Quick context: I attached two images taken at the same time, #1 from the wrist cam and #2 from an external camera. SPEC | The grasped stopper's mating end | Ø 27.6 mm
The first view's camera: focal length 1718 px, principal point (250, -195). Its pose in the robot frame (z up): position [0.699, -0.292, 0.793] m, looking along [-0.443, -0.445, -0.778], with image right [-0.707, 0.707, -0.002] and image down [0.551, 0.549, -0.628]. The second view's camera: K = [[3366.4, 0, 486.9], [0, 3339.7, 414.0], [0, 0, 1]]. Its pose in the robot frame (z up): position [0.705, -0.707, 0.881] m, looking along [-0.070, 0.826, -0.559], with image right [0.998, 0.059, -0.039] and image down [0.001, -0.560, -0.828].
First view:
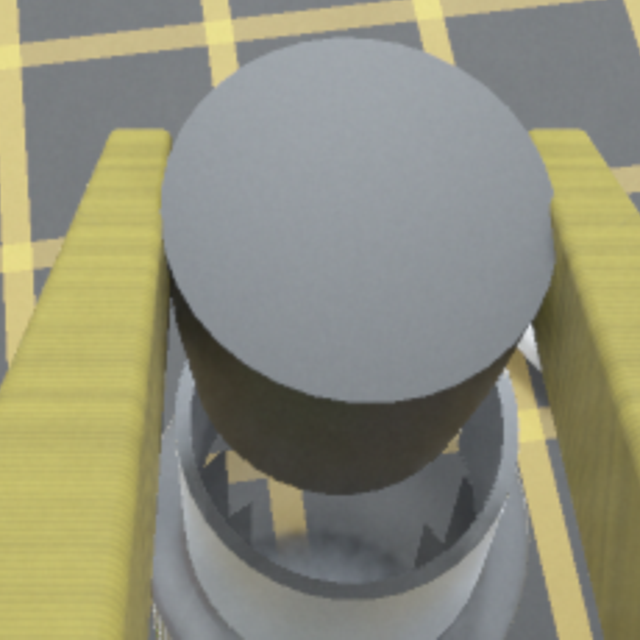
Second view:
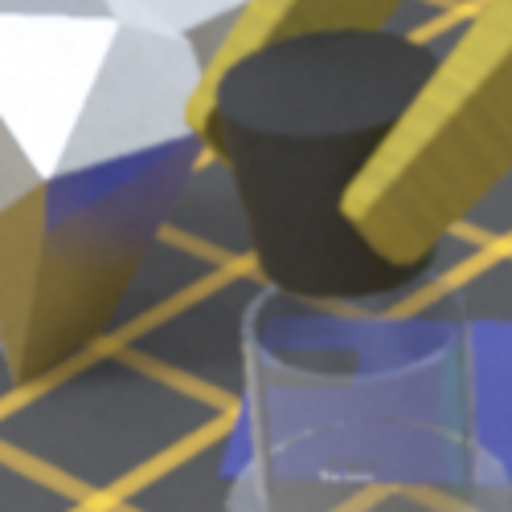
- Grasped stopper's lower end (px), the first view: (333, 348)
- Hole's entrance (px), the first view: (346, 416)
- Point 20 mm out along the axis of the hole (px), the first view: (356, 330)
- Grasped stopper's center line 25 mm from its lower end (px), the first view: (358, 211)
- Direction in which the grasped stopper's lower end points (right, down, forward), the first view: [-0.04, 0.65, 0.76]
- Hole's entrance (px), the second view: (356, 319)
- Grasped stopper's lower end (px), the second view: (349, 251)
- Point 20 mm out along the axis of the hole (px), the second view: (347, 192)
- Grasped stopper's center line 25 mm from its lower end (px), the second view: (329, 86)
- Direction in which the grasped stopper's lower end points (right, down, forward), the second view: [0.08, 0.83, 0.55]
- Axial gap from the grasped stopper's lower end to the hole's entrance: 12.1 mm
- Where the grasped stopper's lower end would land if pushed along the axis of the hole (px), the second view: (355, 328)
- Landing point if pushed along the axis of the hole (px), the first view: (329, 399)
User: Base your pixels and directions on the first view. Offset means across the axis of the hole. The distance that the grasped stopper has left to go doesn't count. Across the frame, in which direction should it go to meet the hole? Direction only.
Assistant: right
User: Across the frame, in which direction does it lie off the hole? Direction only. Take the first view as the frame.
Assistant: left
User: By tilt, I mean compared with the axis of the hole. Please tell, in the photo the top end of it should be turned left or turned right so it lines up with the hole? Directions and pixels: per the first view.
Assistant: left
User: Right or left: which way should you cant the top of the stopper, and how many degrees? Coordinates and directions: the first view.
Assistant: Left, 1.9 degrees
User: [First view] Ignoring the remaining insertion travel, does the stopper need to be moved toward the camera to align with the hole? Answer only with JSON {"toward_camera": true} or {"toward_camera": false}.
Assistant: {"toward_camera": true}
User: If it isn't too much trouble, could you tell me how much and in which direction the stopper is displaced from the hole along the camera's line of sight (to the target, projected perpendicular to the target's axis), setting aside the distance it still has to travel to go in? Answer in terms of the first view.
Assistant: 1.3 mm away from the camera
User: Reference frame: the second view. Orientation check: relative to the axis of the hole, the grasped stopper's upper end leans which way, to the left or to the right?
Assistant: Left
